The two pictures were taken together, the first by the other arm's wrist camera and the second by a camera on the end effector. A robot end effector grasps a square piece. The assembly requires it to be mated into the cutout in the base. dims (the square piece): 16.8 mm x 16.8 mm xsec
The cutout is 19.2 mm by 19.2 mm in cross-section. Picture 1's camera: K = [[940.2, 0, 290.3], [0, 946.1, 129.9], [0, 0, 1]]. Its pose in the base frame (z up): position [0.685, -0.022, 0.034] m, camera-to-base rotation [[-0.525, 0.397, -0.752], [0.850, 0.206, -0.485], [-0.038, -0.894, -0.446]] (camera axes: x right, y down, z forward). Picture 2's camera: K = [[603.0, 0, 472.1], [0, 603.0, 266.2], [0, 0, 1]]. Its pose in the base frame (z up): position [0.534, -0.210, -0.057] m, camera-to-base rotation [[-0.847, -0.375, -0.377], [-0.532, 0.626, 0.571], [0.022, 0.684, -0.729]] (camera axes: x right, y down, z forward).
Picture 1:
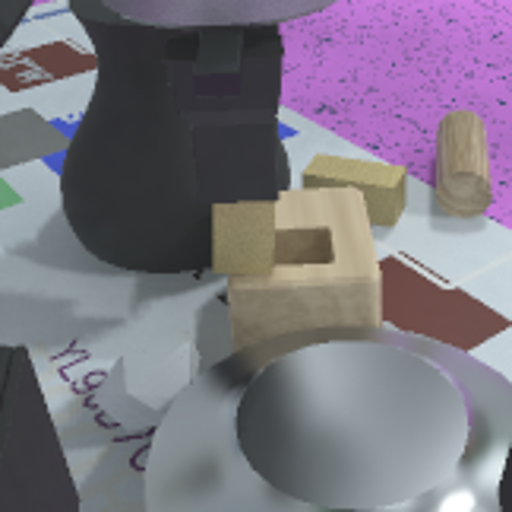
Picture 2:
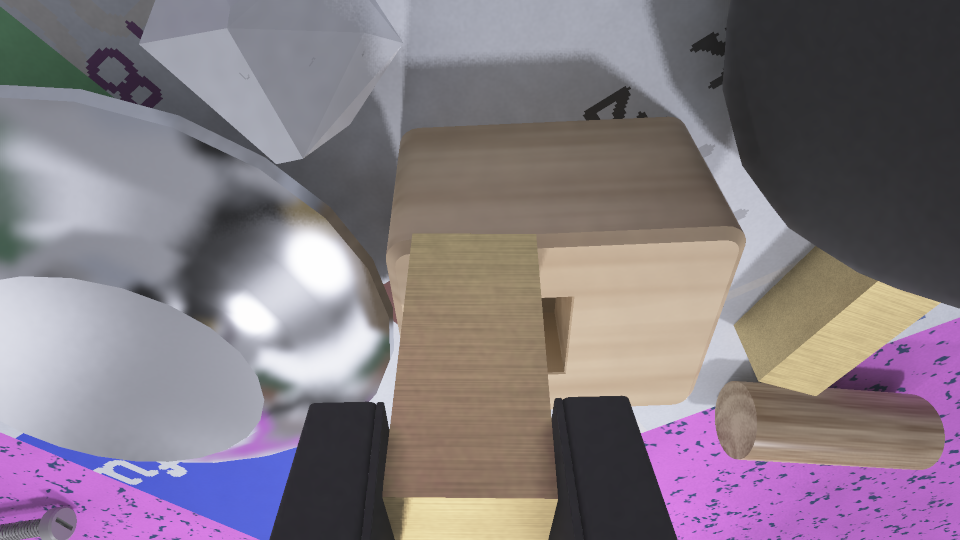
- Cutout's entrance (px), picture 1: (299, 245)
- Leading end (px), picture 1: (244, 256)
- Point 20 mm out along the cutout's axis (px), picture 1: (297, 187)
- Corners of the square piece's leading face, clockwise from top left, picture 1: (217, 238), (273, 239), (273, 274), (214, 273)
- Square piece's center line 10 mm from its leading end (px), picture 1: (244, 227)
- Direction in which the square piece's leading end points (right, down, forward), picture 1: [-0.04, 0.88, 0.48]
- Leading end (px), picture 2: (474, 275)
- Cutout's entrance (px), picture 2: (510, 340)
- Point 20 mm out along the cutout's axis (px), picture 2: (519, 449)
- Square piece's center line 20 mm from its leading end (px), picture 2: (472, 395)
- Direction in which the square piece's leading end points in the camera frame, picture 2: [0.01, -0.74, 0.68]
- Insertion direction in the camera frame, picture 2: [-0.02, -0.68, 0.73]
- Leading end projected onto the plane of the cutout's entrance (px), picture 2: (474, 269)
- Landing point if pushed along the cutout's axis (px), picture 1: (244, 259)

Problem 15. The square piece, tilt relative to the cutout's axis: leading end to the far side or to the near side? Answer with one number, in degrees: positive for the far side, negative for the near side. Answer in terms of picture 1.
2

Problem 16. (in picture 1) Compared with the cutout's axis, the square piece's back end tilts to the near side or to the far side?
Near side

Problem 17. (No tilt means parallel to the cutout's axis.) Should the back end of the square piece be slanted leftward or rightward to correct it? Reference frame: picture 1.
It should be slanted leftward.

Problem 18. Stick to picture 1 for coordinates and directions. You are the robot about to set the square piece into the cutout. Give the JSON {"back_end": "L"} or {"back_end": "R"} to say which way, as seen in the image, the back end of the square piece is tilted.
{"back_end": "R"}

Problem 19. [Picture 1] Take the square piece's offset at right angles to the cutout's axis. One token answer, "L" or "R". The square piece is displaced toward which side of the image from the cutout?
L

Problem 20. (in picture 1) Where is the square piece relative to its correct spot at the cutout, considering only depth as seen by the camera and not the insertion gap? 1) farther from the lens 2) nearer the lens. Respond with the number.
2

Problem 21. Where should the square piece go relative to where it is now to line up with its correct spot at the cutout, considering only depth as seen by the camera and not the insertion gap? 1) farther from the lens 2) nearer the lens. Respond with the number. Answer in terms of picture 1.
1
